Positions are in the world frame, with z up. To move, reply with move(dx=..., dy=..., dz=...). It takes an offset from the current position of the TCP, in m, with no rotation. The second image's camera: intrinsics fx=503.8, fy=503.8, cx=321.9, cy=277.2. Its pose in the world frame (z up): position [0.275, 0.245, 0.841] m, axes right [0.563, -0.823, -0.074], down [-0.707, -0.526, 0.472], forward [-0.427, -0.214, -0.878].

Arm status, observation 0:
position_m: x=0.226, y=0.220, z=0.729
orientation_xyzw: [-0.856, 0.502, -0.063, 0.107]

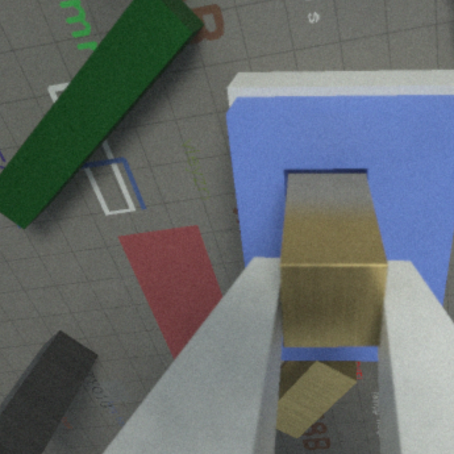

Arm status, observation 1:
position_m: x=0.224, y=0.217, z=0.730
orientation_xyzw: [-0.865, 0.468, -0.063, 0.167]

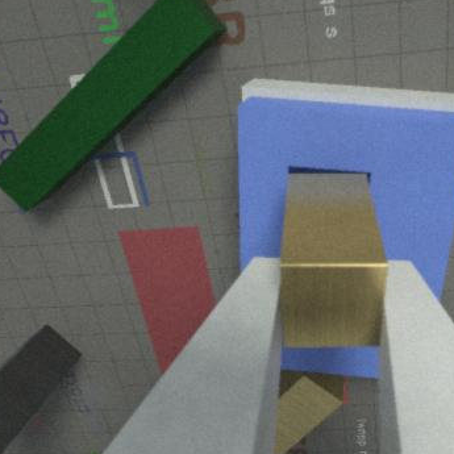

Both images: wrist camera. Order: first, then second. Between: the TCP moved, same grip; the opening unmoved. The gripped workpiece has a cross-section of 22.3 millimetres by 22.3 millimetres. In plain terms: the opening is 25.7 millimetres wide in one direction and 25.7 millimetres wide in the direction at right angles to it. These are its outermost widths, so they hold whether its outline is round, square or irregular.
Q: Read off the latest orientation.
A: [-0.865, 0.468, -0.063, 0.167]
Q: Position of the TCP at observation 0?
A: x=0.226, y=0.220, z=0.729
